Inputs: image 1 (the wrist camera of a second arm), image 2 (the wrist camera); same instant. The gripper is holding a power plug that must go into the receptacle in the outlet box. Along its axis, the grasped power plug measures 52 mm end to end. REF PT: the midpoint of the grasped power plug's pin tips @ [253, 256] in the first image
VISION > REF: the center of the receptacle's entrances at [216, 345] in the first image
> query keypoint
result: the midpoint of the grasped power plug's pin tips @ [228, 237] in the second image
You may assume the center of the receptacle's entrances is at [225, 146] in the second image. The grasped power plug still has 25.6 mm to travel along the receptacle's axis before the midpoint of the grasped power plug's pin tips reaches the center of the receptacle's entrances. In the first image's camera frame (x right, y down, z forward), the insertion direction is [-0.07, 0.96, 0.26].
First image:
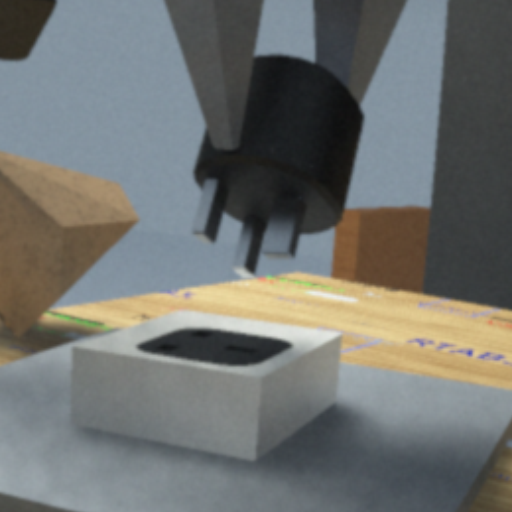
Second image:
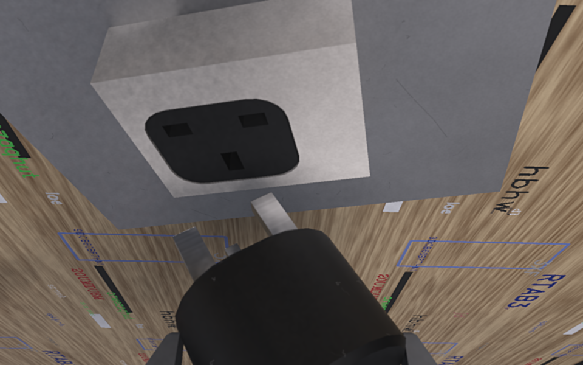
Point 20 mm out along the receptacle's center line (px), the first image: [221, 273]
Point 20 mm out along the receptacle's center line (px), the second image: [219, 204]
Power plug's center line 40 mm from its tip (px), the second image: [301, 360]
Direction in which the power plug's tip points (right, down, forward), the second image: [-0.50, -0.64, 0.59]
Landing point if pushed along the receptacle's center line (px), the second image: [234, 164]
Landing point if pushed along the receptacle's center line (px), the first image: [246, 349]

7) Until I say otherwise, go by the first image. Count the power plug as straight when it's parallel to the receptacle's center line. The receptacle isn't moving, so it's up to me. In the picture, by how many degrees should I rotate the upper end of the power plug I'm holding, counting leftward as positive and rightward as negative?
10°

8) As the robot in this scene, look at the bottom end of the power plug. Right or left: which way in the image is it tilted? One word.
left

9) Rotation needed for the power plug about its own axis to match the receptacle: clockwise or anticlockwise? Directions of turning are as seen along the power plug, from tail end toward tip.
Anticlockwise

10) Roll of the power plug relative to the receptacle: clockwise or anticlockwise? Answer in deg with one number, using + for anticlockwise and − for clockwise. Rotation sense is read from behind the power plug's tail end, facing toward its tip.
-11

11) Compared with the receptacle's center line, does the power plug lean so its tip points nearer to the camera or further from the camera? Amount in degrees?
Nearer, 29°

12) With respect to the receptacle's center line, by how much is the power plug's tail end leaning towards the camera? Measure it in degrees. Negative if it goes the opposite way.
-29

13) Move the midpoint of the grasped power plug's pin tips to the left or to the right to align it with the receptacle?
Left

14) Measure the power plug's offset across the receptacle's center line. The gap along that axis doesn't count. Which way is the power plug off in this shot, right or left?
It's off to the right.

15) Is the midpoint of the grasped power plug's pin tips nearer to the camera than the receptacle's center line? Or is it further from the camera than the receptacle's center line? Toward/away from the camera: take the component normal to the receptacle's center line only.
Nearer

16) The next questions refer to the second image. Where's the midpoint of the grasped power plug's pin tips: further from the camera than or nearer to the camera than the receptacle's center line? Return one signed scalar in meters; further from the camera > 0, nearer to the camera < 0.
0.0083

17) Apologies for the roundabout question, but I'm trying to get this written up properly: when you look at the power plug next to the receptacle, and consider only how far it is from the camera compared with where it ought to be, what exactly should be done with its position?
Move it closer to the camera
